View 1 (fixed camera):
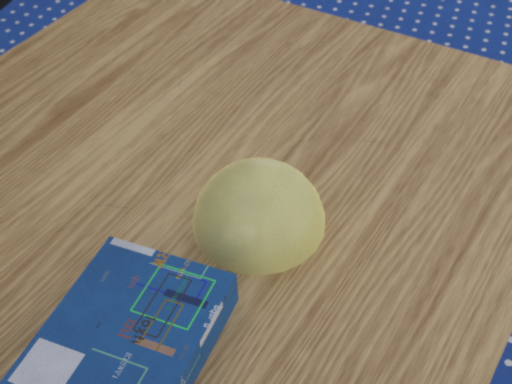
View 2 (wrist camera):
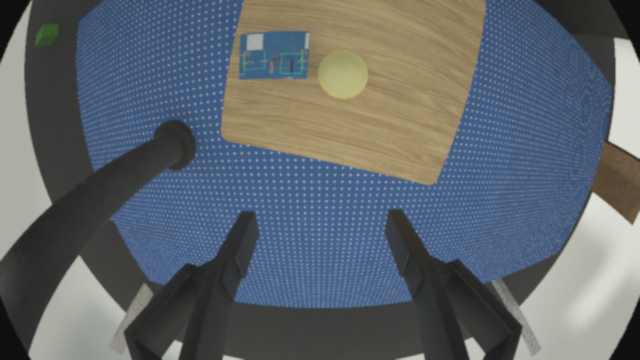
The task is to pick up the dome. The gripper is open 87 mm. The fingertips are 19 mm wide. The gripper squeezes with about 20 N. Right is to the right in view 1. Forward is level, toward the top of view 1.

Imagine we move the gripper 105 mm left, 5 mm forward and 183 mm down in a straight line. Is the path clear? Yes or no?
No
